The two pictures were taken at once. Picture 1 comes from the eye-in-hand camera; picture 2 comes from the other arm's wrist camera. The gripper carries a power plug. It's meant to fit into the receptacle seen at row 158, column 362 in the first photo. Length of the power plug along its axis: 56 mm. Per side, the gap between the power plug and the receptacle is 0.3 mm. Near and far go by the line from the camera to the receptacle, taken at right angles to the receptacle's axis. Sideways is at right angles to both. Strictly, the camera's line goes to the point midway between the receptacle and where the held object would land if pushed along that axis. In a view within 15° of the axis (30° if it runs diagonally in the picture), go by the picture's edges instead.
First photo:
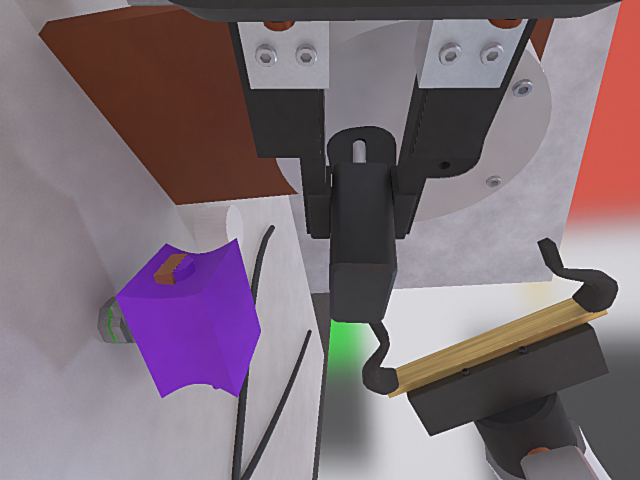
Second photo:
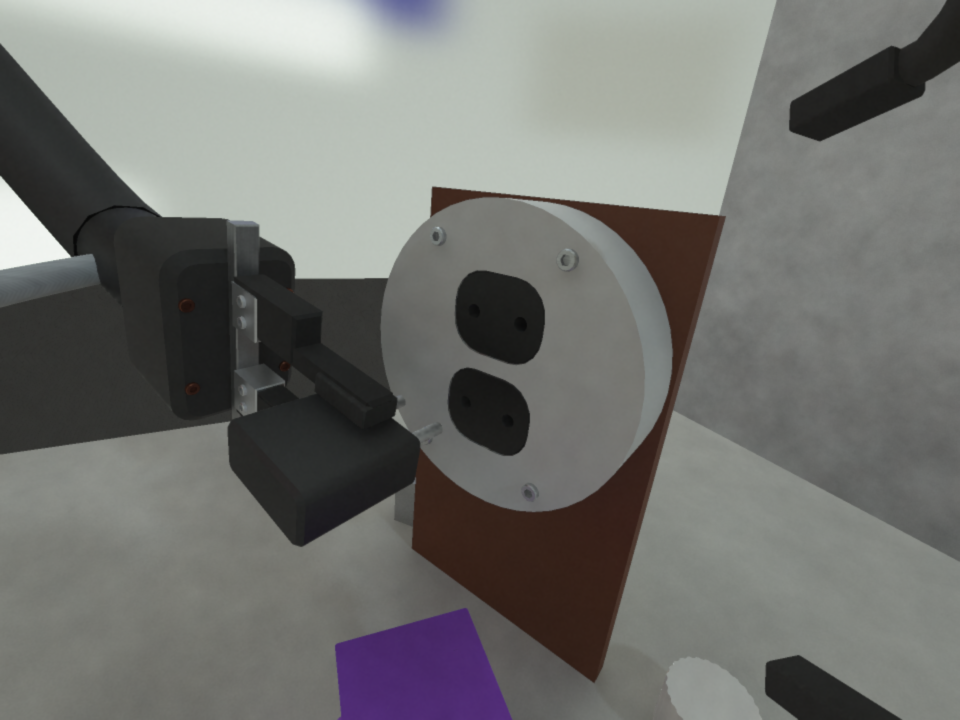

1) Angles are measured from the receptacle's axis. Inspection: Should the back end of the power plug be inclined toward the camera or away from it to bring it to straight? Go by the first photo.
The back end should be inclined 2° away from the camera.

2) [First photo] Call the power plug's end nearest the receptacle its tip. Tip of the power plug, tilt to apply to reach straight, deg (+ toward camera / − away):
2°

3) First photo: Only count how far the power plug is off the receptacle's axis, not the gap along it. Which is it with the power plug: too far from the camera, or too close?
Too close to the camera, 15.9 mm.

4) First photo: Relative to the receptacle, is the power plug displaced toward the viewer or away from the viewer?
Toward the viewer

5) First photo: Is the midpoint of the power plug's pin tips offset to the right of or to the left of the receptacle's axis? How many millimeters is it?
2.0 mm left

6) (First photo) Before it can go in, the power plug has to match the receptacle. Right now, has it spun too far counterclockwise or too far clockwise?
clockwise

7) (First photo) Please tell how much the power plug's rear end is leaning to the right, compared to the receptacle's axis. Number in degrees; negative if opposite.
-1
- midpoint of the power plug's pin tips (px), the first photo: x=357, y=163
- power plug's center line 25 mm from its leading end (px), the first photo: x=358, y=216
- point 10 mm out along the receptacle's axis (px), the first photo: x=363, y=176
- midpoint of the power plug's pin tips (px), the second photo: x=420, y=413
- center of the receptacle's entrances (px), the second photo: x=485, y=411
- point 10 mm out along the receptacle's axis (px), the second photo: x=468, y=420
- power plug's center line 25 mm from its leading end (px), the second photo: x=360, y=439
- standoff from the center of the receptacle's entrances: 17.0 mm
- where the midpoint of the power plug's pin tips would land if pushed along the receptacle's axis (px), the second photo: x=452, y=399
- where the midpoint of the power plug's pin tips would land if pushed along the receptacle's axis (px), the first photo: x=356, y=131
